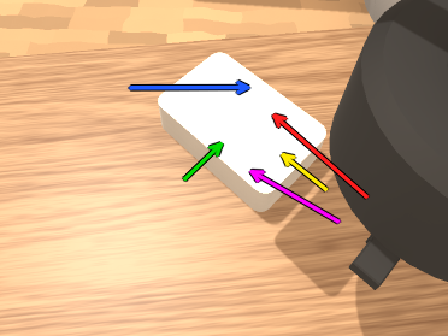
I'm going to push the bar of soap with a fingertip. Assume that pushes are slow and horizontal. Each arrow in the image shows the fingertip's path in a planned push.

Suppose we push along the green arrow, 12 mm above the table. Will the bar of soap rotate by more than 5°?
No.
